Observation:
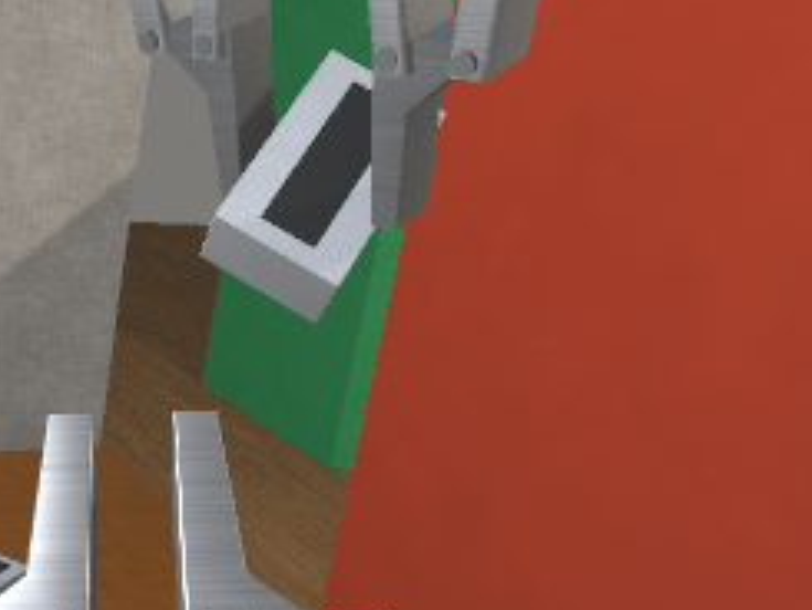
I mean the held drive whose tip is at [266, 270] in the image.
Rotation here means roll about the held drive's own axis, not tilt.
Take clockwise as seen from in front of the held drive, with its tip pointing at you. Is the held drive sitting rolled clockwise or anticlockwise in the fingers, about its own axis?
Clockwise
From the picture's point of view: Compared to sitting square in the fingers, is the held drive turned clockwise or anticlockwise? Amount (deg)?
32° clockwise
